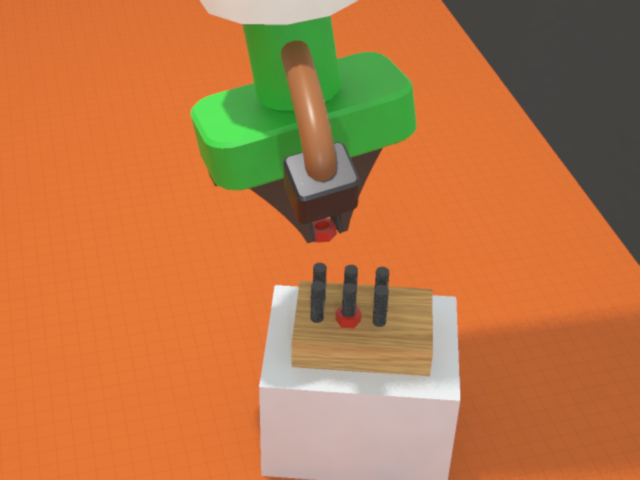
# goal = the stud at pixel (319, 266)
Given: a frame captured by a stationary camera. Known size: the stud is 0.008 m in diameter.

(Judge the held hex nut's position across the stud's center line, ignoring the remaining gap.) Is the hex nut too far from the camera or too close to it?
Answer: Too close to the camera, by 5 mm.
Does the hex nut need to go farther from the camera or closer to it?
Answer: Farther from the camera, by 5 mm.
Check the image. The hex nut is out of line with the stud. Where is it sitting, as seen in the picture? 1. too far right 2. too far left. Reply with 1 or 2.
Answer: 1
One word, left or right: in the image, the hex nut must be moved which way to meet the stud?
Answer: left
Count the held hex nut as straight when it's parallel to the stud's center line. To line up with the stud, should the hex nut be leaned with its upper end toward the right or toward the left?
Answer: Its upper end should be leaned toward the right.
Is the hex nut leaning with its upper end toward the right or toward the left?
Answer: Its upper end is leaning toward the left.
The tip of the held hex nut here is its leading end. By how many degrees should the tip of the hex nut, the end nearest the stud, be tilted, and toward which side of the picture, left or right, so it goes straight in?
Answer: 10° to the left
